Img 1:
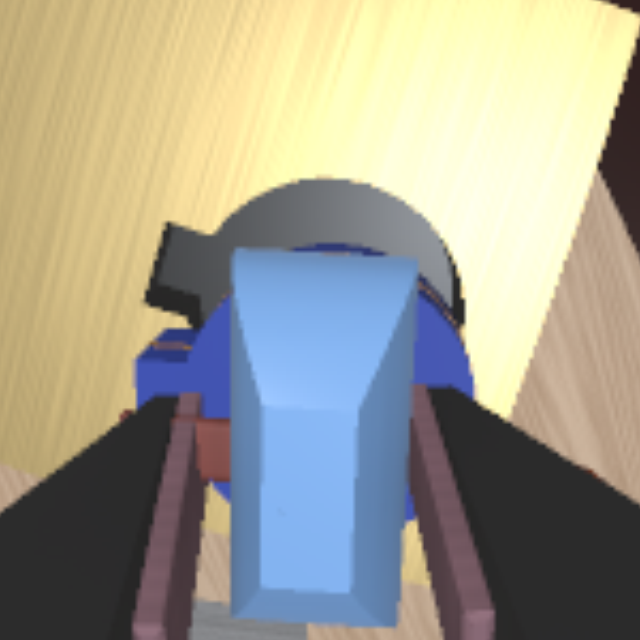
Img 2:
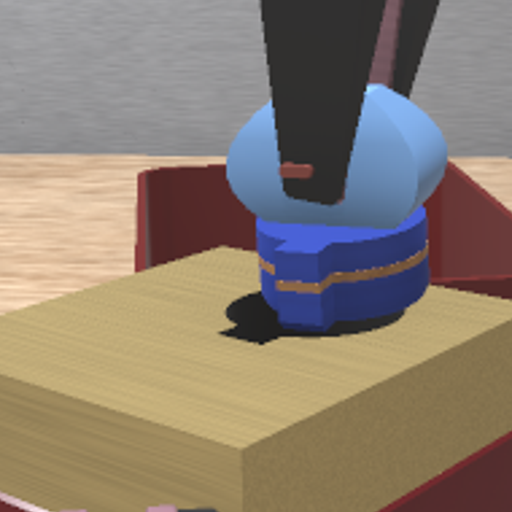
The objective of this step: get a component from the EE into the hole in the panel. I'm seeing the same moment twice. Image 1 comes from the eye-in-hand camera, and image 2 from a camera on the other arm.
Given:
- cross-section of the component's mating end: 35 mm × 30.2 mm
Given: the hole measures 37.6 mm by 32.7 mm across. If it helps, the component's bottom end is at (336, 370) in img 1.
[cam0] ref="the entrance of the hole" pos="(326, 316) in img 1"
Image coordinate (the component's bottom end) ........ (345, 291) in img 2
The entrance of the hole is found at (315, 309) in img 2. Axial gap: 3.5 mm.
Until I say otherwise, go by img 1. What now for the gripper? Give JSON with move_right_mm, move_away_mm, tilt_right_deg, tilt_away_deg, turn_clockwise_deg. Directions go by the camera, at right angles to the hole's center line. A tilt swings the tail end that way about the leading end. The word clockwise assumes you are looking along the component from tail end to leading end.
{"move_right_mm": -0.8, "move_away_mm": -5.6, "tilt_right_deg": 4, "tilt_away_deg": 2, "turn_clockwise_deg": 15}
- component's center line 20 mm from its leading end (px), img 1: (323, 429)
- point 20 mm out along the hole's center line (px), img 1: (328, 368)
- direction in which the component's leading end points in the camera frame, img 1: [0.00, -0.08, 1.00]
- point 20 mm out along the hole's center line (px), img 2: (312, 201)
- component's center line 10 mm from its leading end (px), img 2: (341, 238)
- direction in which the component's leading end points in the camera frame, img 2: [0.08, 0.96, 0.27]
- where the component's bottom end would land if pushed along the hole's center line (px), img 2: (345, 310)
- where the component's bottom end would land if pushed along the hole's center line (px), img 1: (335, 360)
